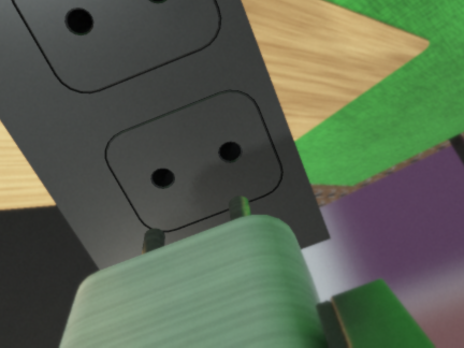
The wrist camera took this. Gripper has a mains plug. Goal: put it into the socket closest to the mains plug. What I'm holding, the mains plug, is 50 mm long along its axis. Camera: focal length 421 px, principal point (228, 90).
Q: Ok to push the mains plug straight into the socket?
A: Yes. It's lined up and straight, so slide it straight in.
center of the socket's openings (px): (196, 165)
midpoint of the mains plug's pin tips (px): (196, 219)
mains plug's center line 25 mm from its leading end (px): (198, 322)
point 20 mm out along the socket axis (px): (197, 213)
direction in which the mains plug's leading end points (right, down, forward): [-0.08, -0.35, 0.93]
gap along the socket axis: 22.6 mm
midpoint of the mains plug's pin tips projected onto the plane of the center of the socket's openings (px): (195, 163)
